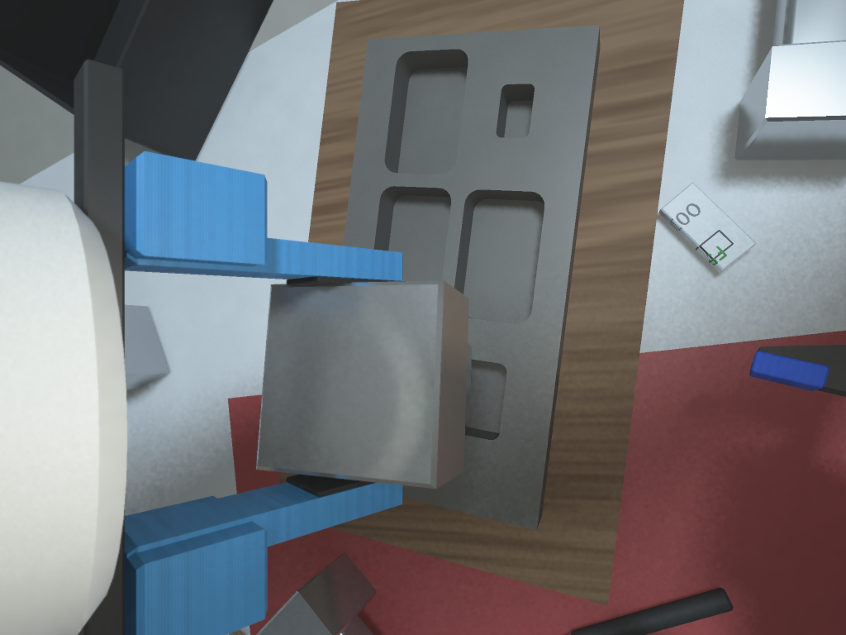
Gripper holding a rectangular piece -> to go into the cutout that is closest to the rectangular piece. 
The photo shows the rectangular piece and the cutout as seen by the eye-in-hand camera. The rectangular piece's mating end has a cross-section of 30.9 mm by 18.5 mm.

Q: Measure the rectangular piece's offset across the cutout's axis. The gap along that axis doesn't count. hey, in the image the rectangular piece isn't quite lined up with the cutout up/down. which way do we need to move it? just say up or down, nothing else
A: down
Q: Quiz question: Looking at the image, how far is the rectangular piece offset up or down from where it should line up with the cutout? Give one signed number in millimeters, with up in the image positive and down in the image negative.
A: +10 mm
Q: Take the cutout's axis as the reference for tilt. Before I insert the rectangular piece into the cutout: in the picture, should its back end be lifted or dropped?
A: Dropped
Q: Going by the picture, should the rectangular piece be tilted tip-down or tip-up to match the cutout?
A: tip-up
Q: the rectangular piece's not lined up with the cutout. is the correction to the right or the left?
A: to the right
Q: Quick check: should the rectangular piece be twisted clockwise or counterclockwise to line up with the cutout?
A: clockwise
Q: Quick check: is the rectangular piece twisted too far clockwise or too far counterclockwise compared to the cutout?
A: counterclockwise
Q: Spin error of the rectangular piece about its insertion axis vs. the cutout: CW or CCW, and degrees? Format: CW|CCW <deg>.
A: CCW 6.8
